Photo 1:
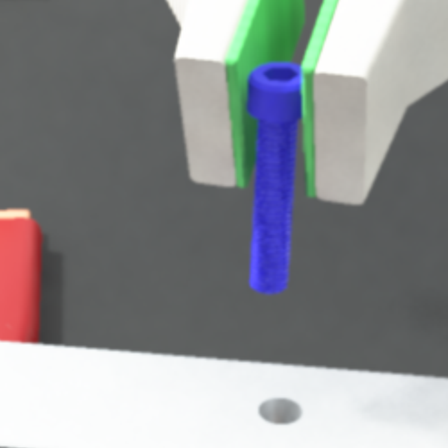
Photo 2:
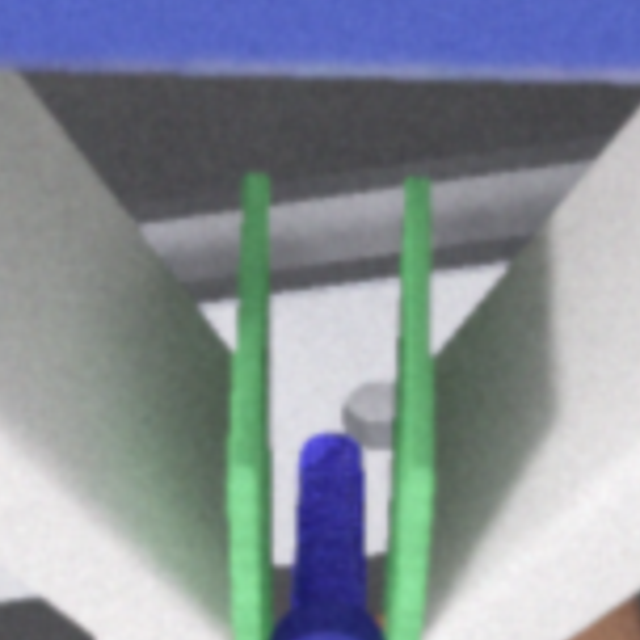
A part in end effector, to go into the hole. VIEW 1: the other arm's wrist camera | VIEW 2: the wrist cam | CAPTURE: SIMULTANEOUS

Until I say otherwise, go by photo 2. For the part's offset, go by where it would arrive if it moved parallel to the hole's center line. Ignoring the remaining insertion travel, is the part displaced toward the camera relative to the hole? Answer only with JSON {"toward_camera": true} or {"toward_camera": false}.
{"toward_camera": true}
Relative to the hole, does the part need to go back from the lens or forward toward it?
Back from the lens, 5 mm.
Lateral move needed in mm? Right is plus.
4 mm
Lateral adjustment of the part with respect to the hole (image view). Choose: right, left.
Right
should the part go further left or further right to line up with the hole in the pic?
further right
